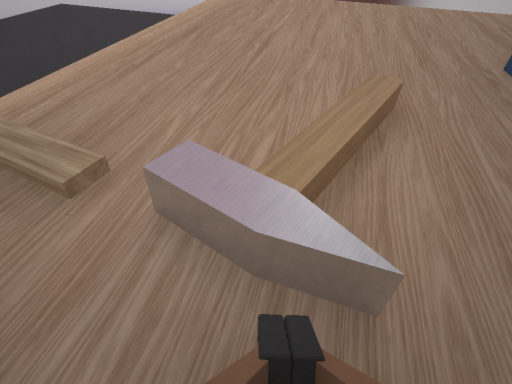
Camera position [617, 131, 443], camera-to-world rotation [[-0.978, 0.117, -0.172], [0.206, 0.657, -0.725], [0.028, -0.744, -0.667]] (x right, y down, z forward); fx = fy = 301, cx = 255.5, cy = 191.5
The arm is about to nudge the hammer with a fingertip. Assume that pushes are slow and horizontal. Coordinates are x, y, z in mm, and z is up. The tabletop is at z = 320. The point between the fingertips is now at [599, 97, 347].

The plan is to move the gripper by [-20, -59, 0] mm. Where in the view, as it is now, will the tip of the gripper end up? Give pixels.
[289, 206]

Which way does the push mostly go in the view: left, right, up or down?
up

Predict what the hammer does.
It slides, and turns counterclockwise by about 20° (seen from above).
